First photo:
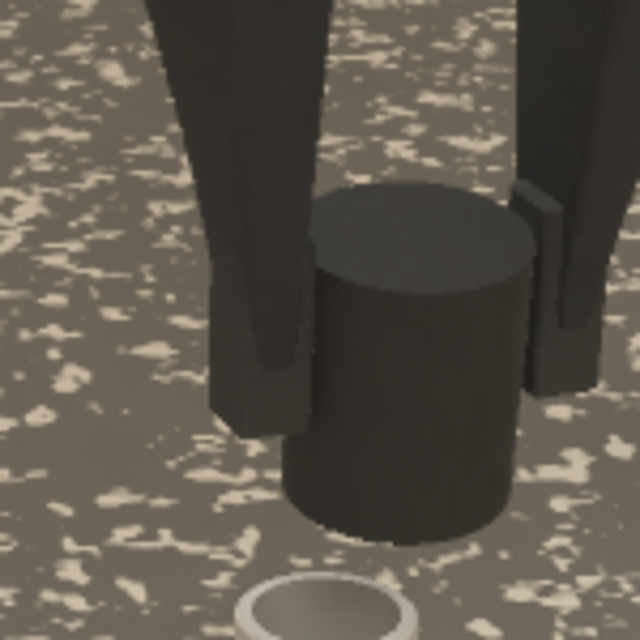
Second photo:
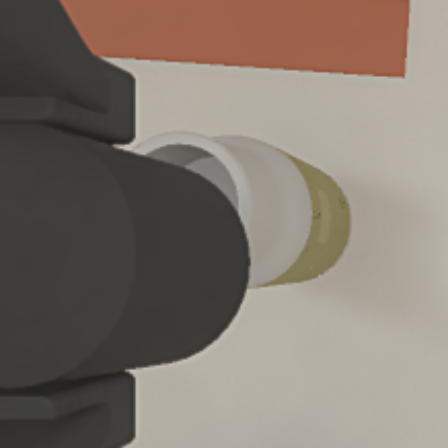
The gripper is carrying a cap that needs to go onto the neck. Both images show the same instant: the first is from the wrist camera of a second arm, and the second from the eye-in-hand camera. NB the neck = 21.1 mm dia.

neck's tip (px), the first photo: [326, 611]
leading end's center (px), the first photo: [396, 484]
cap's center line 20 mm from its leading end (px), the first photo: [406, 329]
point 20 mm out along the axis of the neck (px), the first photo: [333, 452]
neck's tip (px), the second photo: [179, 203]
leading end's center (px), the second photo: [154, 263]
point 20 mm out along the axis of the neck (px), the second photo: [127, 194]
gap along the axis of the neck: 14.2 mm
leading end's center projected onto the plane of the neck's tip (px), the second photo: [188, 263]
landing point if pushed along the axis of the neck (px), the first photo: [390, 595]
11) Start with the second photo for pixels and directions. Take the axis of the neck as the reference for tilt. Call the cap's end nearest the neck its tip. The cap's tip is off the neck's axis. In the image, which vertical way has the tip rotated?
Down
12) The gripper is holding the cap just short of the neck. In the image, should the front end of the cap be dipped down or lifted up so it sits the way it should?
up
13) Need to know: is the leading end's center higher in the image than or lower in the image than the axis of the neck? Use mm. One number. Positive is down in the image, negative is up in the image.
8.5
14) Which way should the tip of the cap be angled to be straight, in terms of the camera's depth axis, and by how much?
Away from the camera, 6°
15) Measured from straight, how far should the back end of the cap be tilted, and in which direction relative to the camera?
6°, toward the camera
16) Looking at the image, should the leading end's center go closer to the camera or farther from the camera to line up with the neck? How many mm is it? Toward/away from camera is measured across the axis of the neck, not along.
2.0 mm farther
